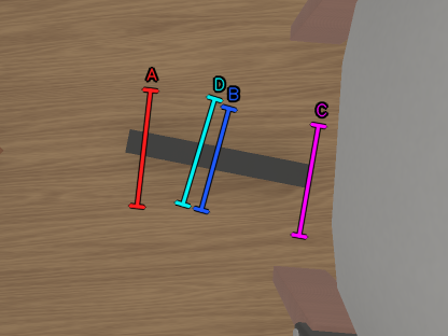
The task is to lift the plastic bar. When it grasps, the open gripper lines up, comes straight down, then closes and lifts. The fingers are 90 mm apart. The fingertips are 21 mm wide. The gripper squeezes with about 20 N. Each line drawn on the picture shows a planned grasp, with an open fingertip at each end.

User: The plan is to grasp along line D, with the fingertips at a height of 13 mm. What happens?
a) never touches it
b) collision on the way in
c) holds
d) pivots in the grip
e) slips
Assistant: c
